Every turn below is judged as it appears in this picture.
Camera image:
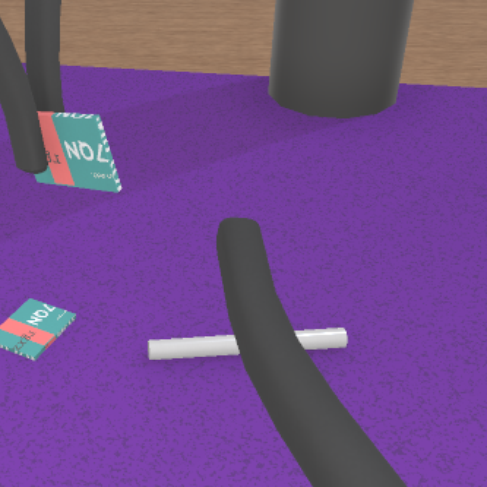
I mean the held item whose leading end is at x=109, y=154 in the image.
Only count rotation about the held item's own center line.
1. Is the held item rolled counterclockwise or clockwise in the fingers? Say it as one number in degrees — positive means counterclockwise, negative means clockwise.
8.7
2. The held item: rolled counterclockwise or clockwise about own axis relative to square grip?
Counterclockwise
